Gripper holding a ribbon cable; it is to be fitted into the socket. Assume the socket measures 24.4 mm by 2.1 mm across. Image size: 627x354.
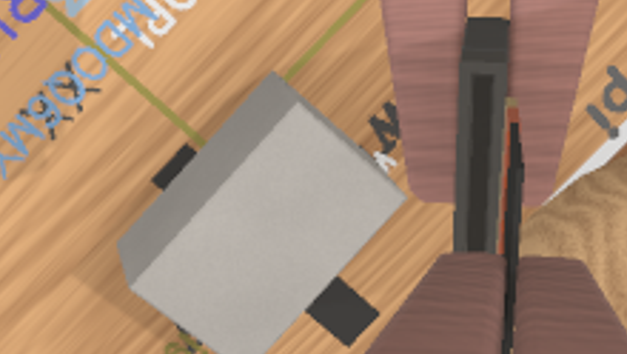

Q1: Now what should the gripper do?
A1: Tilt the ribbon cable's rear end 2.1° left and 2.1° farther from the camera, pivoting on its leading end. Shift the ribbon cable 0.0029 m left and 0.0010 m farther from the camera. Then push it straight in.
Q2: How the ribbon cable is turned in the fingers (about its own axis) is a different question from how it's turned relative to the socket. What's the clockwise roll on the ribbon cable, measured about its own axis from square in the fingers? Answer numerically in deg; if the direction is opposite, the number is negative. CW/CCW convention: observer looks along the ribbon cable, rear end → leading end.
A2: +0.8
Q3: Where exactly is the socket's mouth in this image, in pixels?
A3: (478, 184)
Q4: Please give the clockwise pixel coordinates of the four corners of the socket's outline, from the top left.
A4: (473, 75), (492, 76), (483, 287), (464, 286)
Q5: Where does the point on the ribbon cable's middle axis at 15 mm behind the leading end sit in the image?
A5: (508, 257)
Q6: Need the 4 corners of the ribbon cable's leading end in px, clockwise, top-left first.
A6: (505, 97), (516, 98), (502, 314), (491, 314)
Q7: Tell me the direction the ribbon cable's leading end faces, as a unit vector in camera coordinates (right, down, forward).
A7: [0.02, -0.33, 0.95]
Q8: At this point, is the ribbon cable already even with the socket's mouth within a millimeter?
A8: no
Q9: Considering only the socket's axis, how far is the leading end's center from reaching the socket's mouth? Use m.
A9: 0.0104 m
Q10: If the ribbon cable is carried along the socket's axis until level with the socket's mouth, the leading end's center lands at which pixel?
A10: (505, 177)
